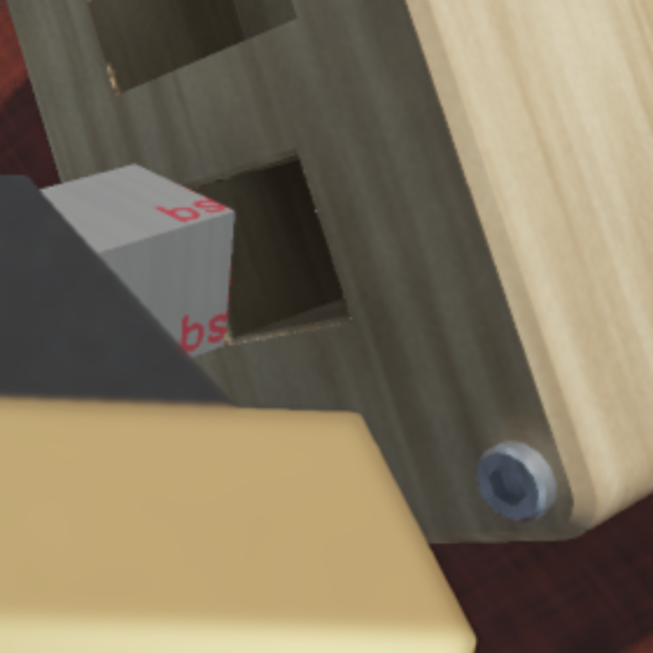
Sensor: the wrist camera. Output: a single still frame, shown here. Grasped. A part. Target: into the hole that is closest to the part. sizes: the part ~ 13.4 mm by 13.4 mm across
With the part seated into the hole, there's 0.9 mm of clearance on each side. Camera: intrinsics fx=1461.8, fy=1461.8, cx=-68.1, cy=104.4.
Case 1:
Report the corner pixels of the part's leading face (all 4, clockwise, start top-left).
(142, 170), (234, 213), (225, 335), (137, 285)

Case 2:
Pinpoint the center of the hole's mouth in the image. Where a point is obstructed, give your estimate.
(260, 250)

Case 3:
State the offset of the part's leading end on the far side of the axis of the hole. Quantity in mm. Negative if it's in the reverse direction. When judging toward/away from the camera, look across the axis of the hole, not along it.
2.4

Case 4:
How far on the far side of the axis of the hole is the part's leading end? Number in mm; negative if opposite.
2.4

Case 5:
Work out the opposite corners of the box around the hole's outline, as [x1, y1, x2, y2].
[183, 155, 346, 339]

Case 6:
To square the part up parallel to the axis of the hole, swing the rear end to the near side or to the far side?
Near side

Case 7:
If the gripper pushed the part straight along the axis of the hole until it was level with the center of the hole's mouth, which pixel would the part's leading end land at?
(236, 235)

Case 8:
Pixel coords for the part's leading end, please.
(183, 251)

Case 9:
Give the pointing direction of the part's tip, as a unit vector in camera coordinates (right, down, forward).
[0.84, -0.18, 0.52]

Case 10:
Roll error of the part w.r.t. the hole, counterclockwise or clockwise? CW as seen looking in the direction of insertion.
Clockwise

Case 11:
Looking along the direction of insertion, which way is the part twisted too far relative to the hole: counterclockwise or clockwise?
clockwise

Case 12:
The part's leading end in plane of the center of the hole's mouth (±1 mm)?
No

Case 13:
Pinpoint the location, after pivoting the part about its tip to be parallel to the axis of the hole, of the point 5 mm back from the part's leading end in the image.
(144, 263)

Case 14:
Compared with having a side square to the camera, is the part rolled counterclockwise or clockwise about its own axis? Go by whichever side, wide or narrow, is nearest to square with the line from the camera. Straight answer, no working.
Clockwise
